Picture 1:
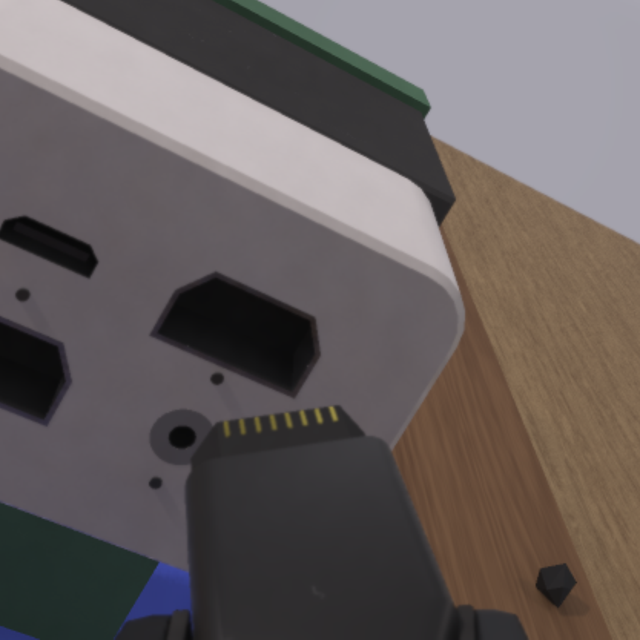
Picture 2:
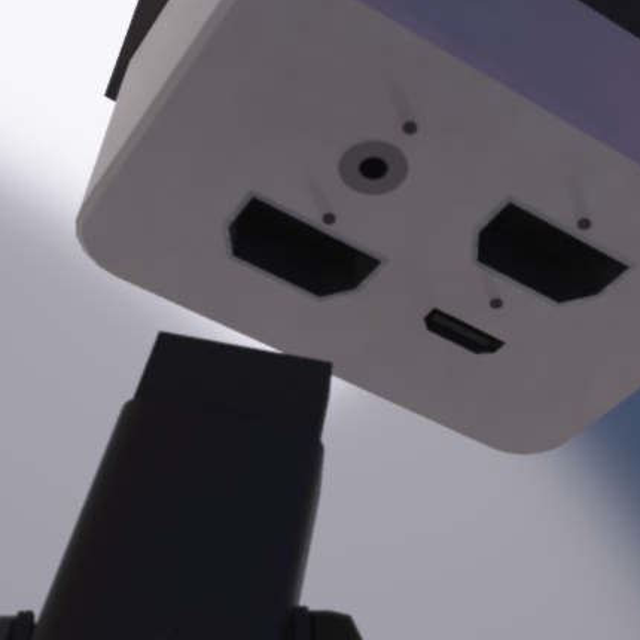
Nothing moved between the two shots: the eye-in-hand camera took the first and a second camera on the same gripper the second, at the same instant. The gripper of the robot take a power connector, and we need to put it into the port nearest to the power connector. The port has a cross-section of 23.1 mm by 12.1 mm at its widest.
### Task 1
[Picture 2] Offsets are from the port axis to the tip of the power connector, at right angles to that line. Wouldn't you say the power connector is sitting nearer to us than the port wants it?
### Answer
Yes
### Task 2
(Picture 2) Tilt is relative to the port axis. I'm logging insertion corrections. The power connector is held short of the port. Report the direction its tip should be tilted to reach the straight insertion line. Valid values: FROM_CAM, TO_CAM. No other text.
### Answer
FROM_CAM
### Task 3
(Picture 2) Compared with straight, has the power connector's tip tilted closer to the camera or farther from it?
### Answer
Closer to the camera.
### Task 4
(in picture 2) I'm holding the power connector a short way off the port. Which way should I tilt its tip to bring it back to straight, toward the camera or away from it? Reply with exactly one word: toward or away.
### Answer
away
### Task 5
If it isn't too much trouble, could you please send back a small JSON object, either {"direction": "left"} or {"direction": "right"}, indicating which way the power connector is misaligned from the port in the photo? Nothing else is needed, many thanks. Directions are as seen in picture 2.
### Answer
{"direction": "left"}
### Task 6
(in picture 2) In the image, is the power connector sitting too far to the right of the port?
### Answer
No
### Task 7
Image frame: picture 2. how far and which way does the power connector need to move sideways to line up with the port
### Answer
5.8 mm right
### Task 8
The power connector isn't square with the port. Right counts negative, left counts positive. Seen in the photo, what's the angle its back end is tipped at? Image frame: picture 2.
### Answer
8°
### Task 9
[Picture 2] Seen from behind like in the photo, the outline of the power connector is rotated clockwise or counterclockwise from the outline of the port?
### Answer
counterclockwise
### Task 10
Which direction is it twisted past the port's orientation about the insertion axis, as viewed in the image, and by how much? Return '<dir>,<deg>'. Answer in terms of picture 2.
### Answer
counterclockwise,30
